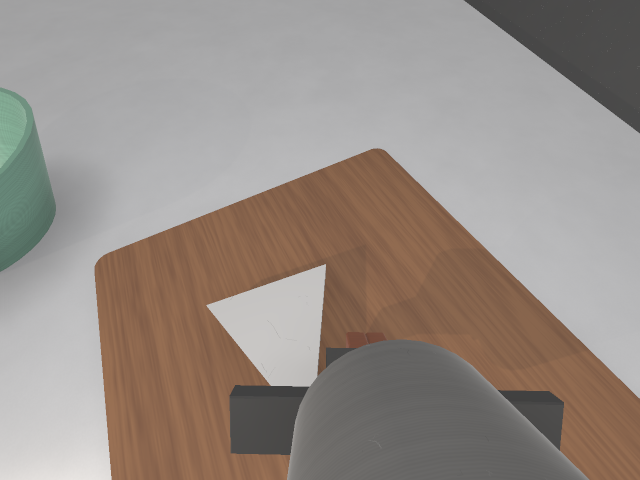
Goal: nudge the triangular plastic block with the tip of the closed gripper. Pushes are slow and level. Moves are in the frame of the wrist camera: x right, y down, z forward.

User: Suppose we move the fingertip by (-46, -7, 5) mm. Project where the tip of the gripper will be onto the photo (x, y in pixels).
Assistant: (279, 326)

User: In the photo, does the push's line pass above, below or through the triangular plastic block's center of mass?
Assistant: Through it

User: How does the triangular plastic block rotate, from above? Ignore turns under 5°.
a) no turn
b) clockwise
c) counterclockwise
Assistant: a

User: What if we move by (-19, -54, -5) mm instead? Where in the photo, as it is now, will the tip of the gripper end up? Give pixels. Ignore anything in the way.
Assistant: (328, 242)

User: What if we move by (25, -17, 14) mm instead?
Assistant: (403, 304)
